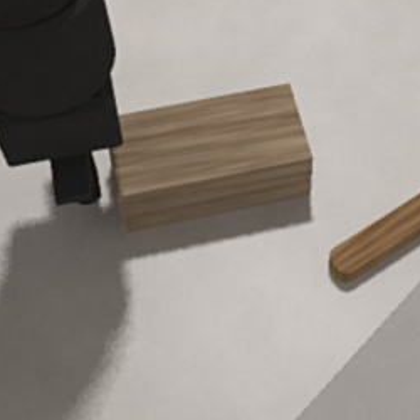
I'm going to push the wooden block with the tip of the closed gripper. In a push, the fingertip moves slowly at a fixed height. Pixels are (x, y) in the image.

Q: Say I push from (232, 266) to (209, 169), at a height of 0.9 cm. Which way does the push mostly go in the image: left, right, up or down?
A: up

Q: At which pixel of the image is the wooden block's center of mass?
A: (209, 157)

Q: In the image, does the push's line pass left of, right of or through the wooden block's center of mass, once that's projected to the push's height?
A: Through it

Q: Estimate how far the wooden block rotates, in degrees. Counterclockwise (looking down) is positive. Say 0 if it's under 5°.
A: 0
